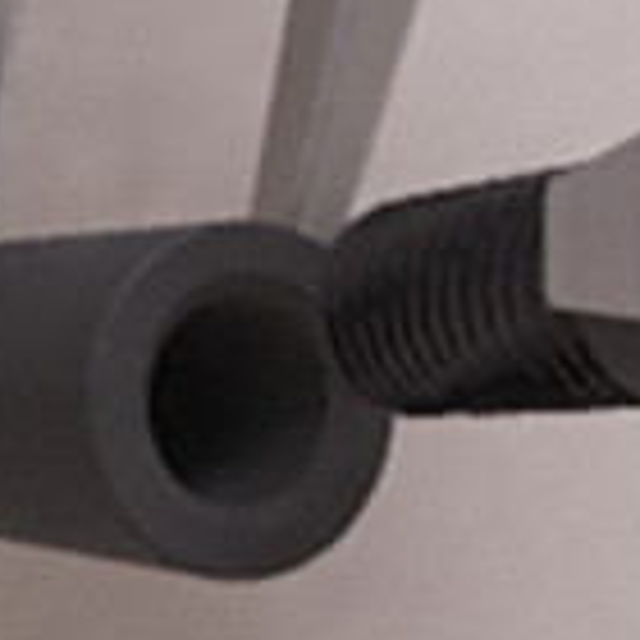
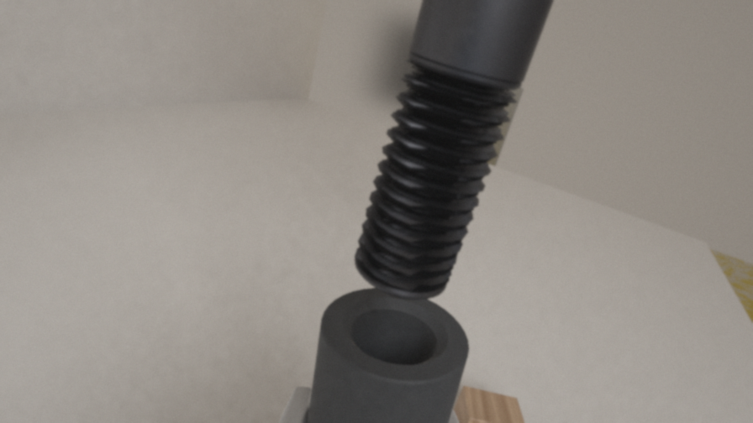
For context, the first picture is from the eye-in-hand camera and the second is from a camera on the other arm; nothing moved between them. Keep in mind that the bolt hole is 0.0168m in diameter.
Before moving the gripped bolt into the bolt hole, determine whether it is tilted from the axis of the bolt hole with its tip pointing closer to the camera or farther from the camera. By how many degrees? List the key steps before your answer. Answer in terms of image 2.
If it were straight, the gripped bolt would be seen about 61° from end-on
It's seen about 60° from end-on
Its rear end leans 61 - 60 = 1° closer to the camera, so its tip points farther from the camera
=> farther, 1 deg
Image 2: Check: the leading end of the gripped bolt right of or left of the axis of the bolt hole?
left
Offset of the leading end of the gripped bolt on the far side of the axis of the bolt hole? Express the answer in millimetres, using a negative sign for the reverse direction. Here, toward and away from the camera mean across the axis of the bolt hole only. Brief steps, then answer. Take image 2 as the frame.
Image 2: tip at [400, 271], bolt hole at [395, 327]
Image 1: tip at [402, 309], bolt hole at [250, 402]
Let g be the gap along the axis, d the offset away from image 2's camera, and s the offset to the right in image 2
s ≈ -1.2 mm
In image 2 it looks 8.7 mm out along the axis: 0.81 g + 0.58 d = 8.7
In image 1 it looks -7.1 mm across the axis (down is positive): 0.98 d - 0.21 s = -7.1
Solving: g = 16.1 mm, d = -7.5 mm
=> -7.5
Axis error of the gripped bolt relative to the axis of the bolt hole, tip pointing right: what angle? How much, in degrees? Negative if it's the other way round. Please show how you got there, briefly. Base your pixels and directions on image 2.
Tip at [400, 271]
30 mm back along its center line: [458, 88]
If it were straight, that would be at [438, 82]
The difference has a component of 20.2 px right
At about 7.41 px/mm, that's 20.2 / 7.41 = 2.7 mm
Its rear end leans asin(2.7 / 30) = 5° that way, so its tip points left
=> -5
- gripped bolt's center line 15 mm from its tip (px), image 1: [517, 296]
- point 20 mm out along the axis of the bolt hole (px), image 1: [396, 409]
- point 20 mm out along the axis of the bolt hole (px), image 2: [415, 233]
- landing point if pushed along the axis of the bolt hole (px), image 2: [383, 351]
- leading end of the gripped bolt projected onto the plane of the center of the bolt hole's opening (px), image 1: [284, 312]
